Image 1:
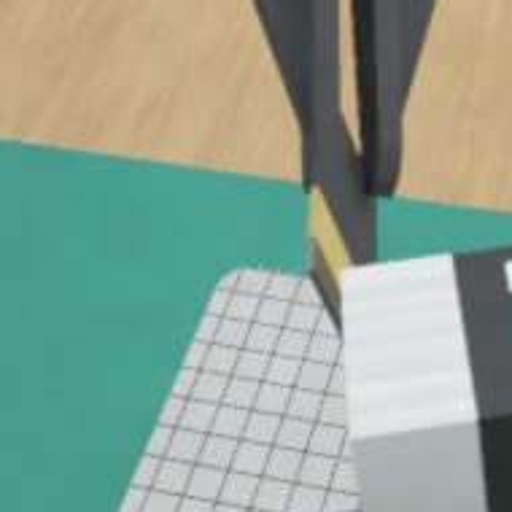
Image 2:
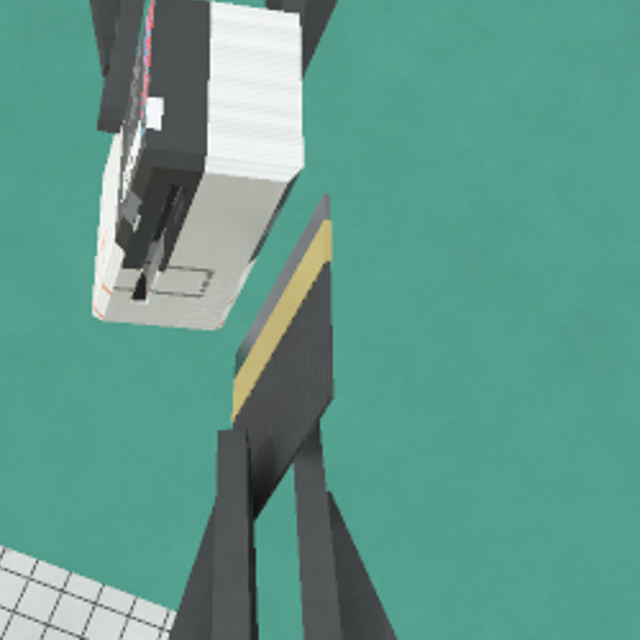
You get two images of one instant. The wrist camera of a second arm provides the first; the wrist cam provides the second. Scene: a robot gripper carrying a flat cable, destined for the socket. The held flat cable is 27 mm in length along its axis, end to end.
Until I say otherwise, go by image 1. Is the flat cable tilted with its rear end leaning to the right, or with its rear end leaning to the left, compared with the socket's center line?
Right

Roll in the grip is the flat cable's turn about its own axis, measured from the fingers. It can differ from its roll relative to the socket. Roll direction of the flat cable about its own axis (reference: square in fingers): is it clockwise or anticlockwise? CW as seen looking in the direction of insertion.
Clockwise

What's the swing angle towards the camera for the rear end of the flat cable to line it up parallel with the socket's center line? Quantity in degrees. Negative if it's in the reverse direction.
-16

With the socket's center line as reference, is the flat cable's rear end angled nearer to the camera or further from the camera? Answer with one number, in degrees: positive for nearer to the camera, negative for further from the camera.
16

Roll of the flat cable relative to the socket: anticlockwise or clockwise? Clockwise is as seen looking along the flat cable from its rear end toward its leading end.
Clockwise

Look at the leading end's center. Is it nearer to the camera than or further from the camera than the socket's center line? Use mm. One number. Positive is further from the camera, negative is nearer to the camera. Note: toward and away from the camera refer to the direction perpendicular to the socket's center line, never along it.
-4.7

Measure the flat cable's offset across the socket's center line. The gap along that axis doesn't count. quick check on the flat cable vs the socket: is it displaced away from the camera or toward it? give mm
toward the camera, 4.7 mm
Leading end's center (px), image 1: x=344, y=340
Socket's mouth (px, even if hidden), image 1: x=480, y=386
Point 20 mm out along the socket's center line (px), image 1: x=459, y=261
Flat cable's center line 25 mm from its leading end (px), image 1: x=349, y=151
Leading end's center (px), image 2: x=280, y=278
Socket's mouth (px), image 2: x=158, y=249
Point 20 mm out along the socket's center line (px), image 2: x=149, y=414
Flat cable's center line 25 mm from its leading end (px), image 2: x=276, y=464
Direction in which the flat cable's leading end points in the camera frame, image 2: [0.00, -0.58, 0.81]
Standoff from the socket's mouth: 4.7 mm
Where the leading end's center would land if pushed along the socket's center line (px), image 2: x=280, y=242
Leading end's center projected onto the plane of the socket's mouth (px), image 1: x=346, y=373
